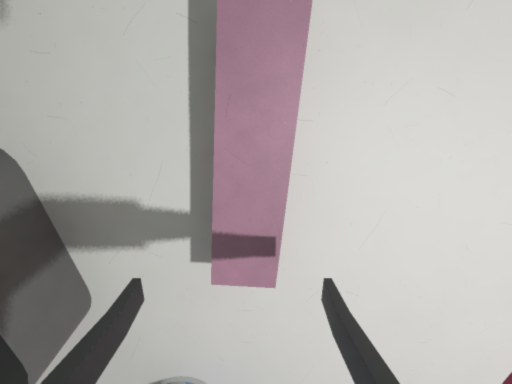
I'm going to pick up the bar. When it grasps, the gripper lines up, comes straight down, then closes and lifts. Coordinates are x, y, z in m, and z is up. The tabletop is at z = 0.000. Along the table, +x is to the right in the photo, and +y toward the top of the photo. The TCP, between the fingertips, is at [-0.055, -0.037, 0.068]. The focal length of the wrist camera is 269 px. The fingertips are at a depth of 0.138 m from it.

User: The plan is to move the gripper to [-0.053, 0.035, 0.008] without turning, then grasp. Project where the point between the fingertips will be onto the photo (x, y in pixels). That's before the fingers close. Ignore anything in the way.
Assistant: [240, 130]

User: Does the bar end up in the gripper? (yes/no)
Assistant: yes
